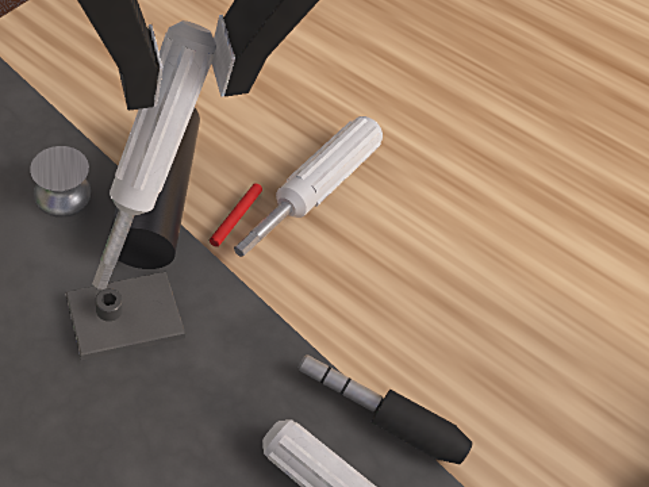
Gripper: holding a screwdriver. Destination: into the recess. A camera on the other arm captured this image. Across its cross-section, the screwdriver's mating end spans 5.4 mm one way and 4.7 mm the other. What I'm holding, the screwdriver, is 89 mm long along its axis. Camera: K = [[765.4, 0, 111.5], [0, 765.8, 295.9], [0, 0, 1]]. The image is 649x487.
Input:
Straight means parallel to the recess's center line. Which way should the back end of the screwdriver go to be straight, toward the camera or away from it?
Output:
Toward the camera, by 28°.
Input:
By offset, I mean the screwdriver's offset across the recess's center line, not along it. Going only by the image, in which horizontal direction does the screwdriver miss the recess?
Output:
Leftward
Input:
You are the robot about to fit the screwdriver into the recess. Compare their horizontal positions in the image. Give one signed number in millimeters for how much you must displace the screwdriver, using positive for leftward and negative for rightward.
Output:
-3.2 mm
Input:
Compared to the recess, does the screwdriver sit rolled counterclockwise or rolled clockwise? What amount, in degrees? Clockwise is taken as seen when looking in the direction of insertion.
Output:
clockwise, 2°
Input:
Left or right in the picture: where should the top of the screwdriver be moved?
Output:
Left
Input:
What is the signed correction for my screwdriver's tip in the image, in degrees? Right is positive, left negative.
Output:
20°
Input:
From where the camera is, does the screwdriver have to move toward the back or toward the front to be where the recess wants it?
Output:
back
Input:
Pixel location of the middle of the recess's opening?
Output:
(108, 299)
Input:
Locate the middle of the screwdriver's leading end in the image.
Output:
(99, 286)
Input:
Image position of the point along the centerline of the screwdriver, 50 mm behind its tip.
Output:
(149, 151)
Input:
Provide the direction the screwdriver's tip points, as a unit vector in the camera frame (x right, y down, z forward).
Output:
[-0.32, 0.82, 0.47]
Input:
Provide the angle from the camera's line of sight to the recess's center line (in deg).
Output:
31°
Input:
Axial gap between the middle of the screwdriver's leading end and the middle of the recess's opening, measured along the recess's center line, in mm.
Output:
18.4 mm
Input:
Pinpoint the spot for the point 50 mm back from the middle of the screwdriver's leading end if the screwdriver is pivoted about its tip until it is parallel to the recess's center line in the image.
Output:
(94, 191)
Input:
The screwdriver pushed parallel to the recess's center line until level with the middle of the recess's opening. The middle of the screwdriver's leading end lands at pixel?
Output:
(100, 313)
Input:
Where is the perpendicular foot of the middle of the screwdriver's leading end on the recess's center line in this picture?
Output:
(108, 271)
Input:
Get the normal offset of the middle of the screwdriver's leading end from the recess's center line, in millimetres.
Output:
6.6 mm
